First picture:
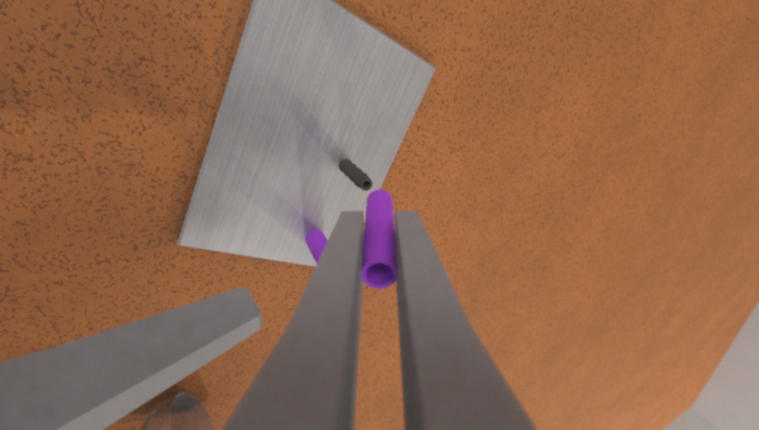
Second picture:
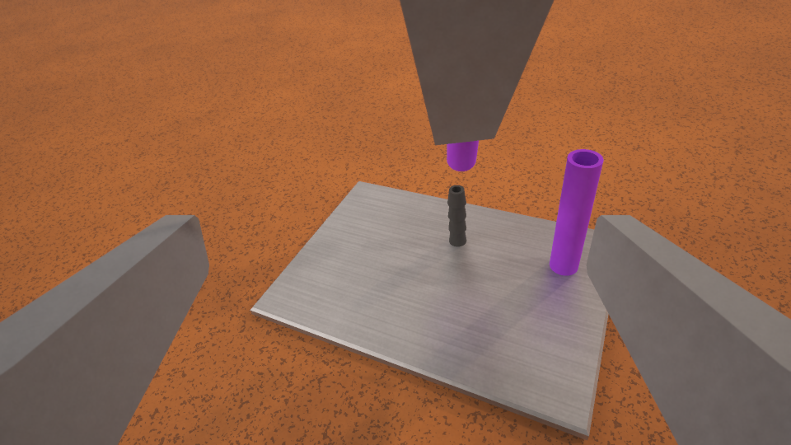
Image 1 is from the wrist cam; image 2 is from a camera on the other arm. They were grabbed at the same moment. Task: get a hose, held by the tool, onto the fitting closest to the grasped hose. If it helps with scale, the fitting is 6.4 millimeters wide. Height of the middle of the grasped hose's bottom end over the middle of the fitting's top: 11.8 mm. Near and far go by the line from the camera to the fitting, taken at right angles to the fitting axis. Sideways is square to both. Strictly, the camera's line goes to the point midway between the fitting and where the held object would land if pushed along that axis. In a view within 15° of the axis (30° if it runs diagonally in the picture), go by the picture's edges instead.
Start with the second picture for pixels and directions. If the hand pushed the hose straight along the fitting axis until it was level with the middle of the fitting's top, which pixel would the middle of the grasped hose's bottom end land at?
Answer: (461, 189)
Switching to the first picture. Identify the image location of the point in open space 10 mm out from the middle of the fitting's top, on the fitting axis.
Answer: (377, 194)
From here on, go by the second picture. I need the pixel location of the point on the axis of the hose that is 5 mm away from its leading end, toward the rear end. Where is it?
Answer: (462, 150)
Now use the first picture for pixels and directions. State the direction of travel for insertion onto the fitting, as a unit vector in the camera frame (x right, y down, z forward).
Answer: [-0.42, -0.43, 0.80]
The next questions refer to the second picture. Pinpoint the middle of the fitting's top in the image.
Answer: (456, 189)
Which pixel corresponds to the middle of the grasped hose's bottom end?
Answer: (461, 159)
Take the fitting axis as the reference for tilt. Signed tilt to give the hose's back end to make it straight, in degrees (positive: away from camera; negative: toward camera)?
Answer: +25°
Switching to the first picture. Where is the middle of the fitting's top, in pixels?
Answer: (366, 184)
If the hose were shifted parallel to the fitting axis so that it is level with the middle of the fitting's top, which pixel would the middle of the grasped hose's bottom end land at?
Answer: (366, 188)
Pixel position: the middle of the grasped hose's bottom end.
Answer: (379, 200)
